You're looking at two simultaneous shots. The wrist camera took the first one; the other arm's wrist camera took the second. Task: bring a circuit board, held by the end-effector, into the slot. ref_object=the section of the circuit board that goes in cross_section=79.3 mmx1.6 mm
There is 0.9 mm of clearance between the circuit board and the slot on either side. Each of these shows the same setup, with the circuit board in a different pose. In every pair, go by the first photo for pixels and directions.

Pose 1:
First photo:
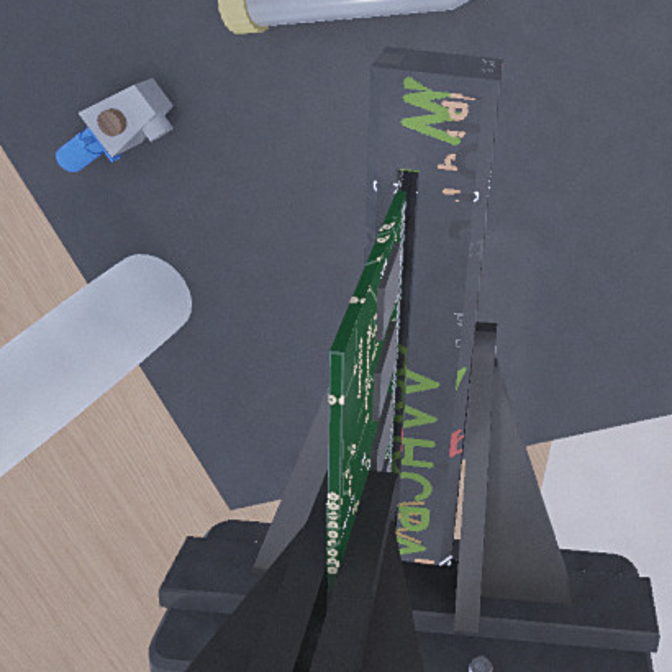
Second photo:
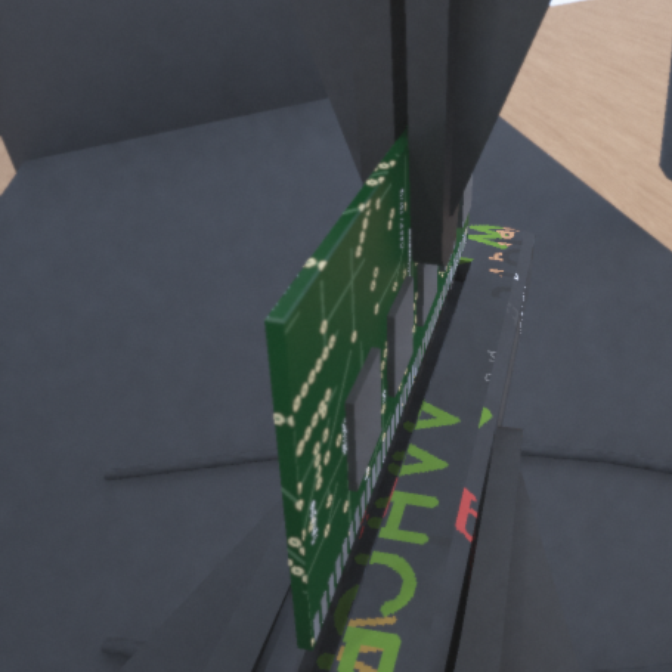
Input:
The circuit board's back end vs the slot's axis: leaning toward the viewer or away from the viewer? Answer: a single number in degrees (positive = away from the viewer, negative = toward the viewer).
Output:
0
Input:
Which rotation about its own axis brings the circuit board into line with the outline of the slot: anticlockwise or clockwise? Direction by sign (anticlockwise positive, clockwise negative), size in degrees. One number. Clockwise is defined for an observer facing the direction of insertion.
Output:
0
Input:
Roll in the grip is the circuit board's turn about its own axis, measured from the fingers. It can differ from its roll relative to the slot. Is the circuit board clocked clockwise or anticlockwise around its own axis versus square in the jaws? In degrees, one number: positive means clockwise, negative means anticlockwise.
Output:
0

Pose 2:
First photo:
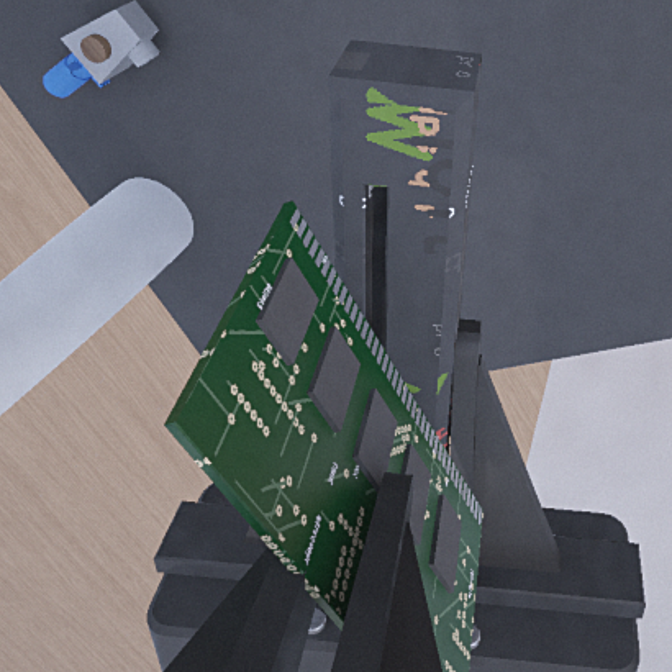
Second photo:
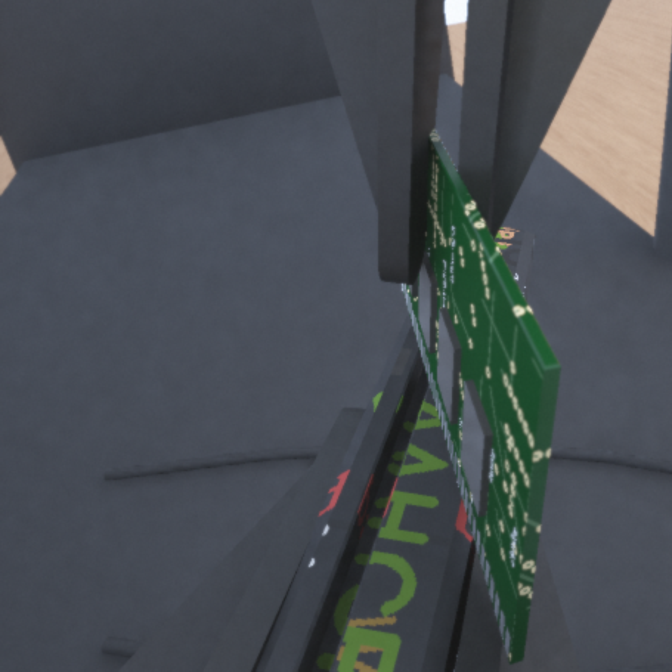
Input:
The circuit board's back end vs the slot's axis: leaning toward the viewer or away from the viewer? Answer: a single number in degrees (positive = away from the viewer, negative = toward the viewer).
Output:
0
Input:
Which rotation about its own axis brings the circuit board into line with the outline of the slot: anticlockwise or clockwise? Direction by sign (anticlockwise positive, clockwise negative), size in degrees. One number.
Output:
-26
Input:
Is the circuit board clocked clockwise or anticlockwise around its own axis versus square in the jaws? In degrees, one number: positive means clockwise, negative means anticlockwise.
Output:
-26

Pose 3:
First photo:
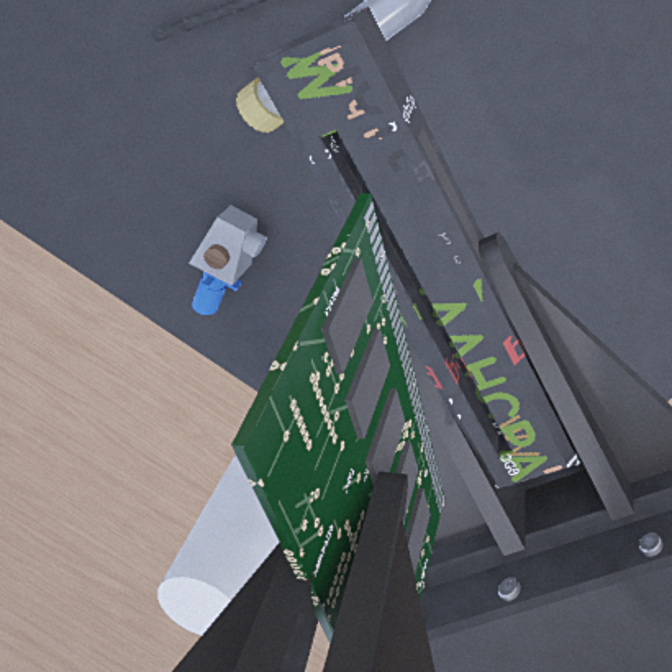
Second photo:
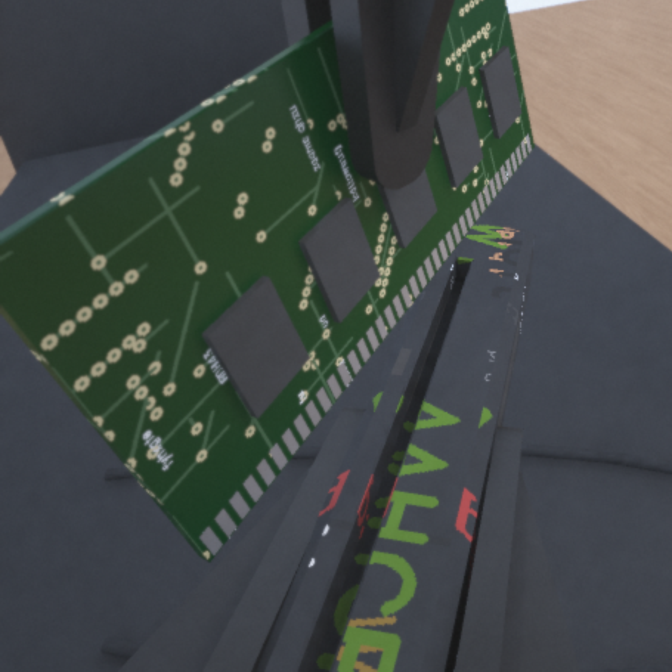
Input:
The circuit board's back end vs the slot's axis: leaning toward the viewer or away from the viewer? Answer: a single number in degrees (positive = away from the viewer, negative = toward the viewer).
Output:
15
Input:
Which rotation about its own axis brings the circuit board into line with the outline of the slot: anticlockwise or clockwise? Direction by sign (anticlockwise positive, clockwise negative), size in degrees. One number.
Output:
20
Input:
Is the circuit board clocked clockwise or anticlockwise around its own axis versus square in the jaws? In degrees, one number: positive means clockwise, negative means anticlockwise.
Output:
-10

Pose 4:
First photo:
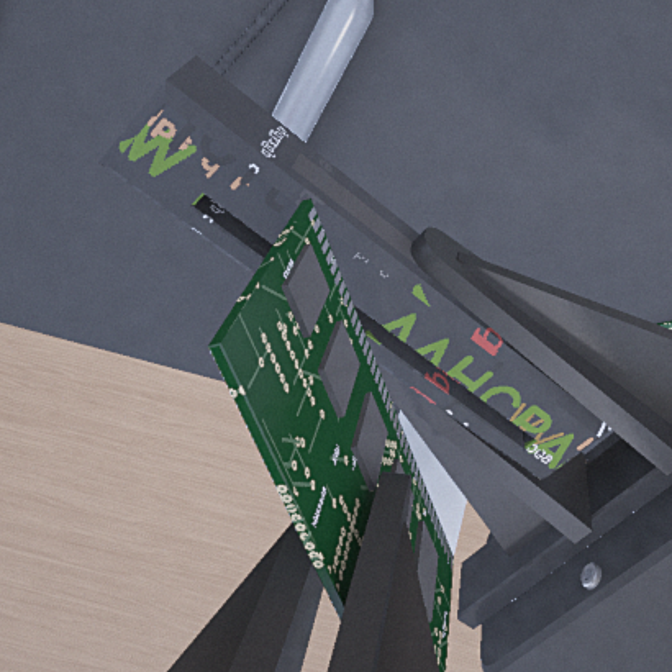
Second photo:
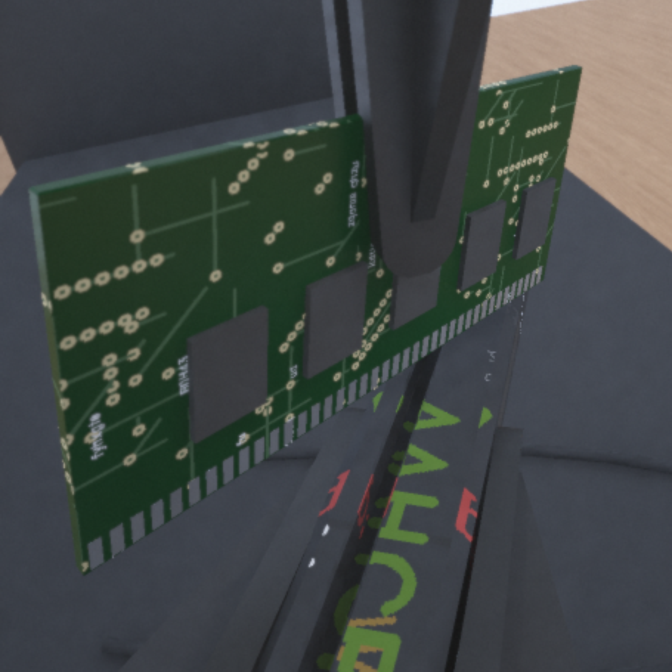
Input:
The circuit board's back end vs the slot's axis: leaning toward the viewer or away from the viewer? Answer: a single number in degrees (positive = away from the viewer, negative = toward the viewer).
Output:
-5
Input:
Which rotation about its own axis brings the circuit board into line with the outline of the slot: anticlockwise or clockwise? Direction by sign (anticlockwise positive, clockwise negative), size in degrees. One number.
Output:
30
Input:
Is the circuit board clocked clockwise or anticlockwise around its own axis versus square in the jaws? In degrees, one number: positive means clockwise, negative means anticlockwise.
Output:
-22

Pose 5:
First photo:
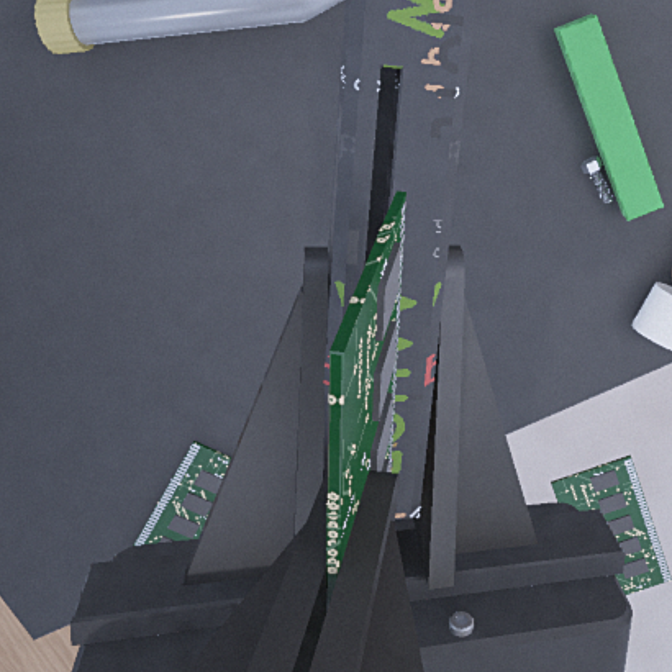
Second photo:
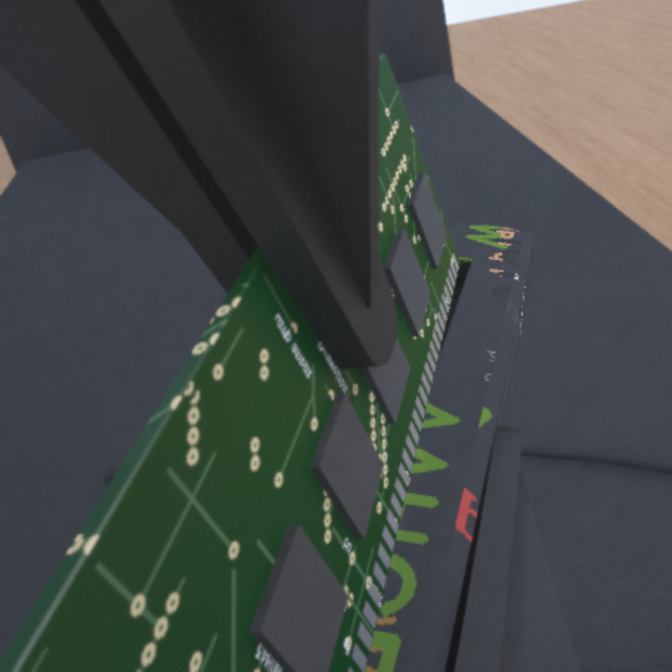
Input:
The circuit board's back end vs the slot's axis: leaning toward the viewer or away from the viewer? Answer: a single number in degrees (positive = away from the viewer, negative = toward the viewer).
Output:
4
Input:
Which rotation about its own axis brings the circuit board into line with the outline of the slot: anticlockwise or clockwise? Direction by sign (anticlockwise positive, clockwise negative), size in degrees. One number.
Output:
-2
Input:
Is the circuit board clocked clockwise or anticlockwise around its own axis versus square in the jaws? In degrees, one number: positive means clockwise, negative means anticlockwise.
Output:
0

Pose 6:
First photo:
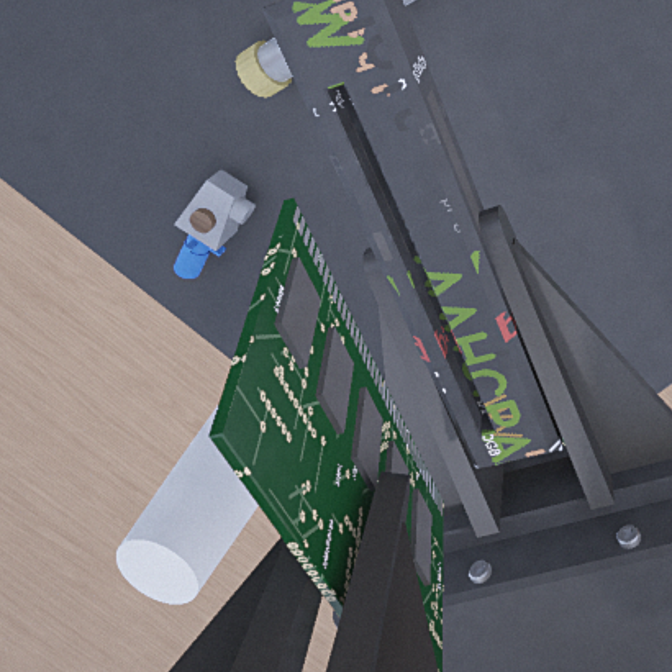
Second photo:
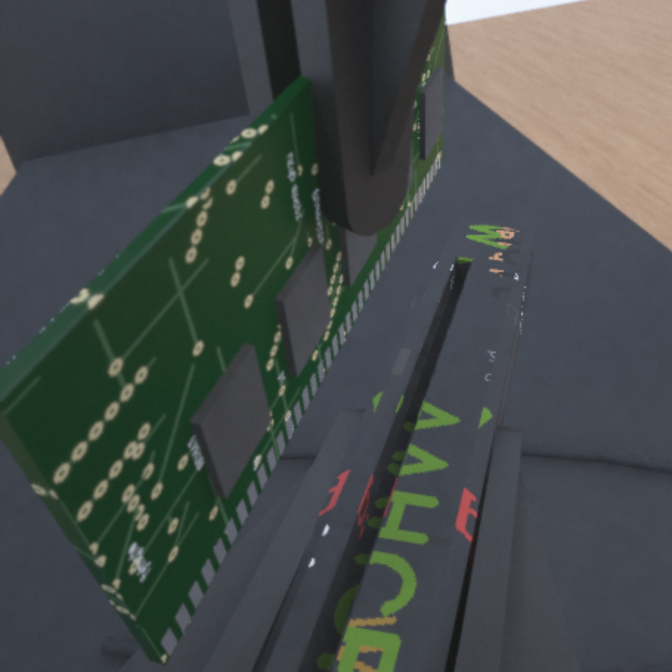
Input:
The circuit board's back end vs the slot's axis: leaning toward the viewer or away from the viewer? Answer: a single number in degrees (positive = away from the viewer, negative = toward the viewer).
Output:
8
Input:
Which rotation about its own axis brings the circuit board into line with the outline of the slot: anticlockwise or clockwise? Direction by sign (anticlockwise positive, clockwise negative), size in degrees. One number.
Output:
5
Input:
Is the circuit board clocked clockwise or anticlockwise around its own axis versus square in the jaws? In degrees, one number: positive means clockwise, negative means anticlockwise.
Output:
-19
